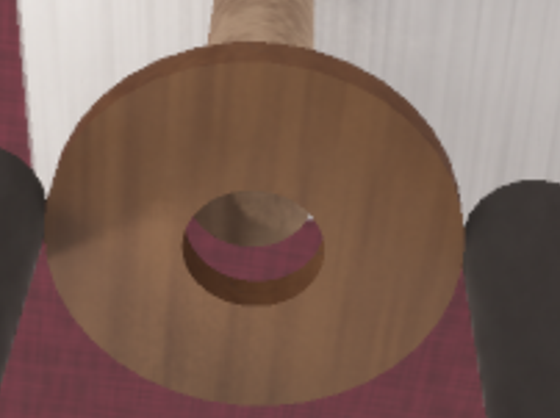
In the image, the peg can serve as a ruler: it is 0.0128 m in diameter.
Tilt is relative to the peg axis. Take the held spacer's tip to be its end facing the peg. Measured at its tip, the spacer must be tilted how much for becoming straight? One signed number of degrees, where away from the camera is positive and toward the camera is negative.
+2°
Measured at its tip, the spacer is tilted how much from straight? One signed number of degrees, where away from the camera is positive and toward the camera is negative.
-2°
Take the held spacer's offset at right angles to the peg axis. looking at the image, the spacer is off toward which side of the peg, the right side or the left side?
the right side
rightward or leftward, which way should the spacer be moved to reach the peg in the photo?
leftward
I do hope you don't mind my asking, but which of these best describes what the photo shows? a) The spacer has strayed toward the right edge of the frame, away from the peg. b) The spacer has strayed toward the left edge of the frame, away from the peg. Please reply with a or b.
a
